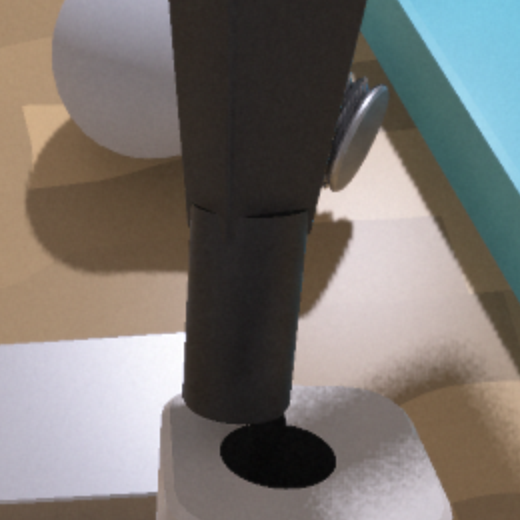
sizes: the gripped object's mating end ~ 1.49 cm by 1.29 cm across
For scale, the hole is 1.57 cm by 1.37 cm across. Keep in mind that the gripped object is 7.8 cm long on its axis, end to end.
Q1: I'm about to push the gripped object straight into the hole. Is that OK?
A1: No. Swing the gripped object's back end 7° to the near side, pivoting on its tip. Turn it 27° clockwise, as seen from its back end. Move the gripped object 5.6 mm right and 3.1 mm to the near side. Then slide it straight in.
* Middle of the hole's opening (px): (277, 454)
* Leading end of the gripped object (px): (235, 401)
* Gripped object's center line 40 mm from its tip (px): (261, 51)
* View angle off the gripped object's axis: 65°
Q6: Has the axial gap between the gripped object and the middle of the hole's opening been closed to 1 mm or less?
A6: No
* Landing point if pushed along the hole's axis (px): (232, 434)
